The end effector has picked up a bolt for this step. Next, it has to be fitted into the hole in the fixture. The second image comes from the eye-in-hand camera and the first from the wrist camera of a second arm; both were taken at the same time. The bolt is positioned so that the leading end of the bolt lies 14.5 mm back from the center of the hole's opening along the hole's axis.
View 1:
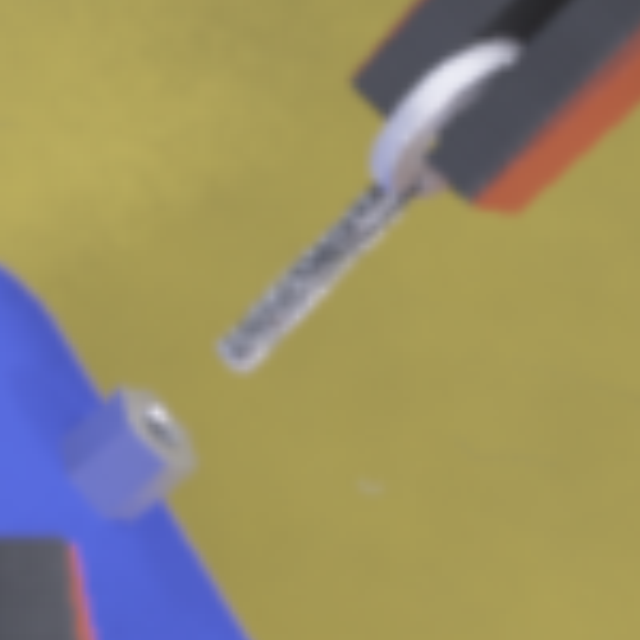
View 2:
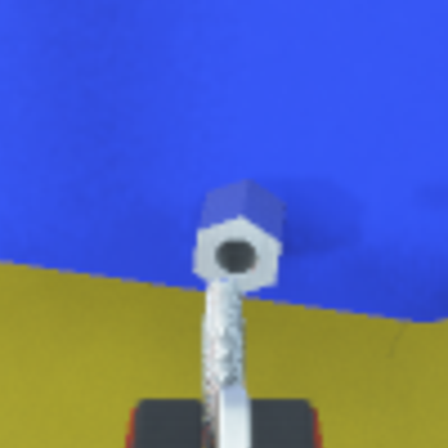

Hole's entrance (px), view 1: (159,427)
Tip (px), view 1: (232,357)
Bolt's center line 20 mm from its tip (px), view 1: (347,237)
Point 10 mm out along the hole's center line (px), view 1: (217,378)
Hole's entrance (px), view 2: (236,257)
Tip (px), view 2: (224,292)
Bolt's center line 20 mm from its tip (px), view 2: (224,385)
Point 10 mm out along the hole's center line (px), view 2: (229,297)
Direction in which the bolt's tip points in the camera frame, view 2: [0.00, -0.50, 0.87]
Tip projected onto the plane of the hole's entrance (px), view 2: (234,235)
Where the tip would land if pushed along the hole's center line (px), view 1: (146,430)

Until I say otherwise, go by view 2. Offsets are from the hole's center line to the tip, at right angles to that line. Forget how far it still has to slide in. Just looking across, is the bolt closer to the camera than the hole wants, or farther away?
closer

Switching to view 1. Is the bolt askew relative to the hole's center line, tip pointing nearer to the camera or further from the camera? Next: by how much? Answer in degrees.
Nearer, 2 degrees
